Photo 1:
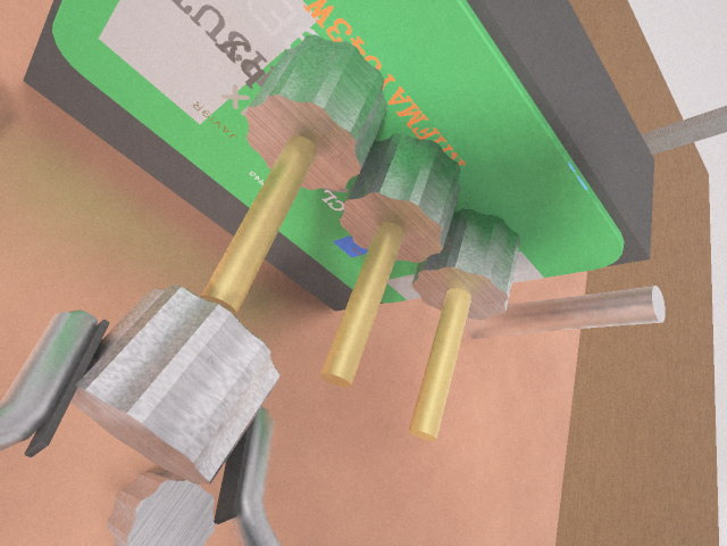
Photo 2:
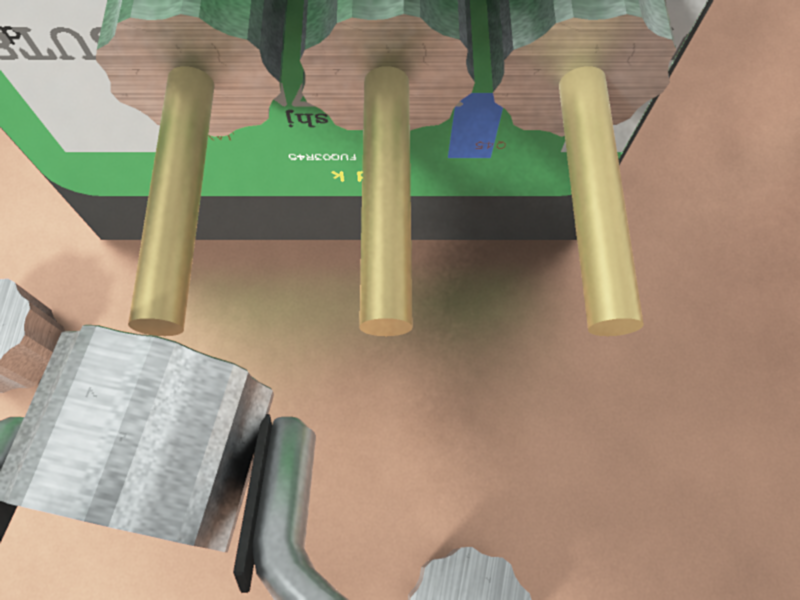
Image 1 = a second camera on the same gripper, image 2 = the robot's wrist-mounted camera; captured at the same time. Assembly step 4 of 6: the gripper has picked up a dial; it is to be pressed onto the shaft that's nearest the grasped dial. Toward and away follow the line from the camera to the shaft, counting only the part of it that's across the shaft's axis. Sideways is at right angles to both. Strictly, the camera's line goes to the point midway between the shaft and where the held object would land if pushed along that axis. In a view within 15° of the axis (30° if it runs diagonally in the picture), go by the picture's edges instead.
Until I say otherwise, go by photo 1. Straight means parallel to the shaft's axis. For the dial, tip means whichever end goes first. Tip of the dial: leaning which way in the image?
Right

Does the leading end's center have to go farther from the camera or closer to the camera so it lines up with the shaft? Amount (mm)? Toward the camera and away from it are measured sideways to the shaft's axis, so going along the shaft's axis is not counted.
1.7 mm closer

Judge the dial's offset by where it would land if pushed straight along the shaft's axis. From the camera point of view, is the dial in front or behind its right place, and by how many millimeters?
Behind, 1.7 mm

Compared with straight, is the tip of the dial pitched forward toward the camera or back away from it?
The tip is pitched back away from the camera.

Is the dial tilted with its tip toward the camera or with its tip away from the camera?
It's tilted 5° with its tip away from the camera.
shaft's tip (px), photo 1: (218, 305)
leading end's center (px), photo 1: (214, 338)
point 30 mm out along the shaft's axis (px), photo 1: (134, 463)
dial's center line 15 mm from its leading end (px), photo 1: (161, 404)
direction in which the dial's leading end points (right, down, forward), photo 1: [0.44, -0.69, 0.58]
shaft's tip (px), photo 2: (156, 327)
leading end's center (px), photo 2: (172, 366)
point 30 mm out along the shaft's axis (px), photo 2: (123, 556)
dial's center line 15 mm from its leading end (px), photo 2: (133, 474)
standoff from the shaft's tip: 5.5 mm
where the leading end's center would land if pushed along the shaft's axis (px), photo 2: (177, 329)
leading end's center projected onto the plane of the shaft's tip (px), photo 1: (227, 313)
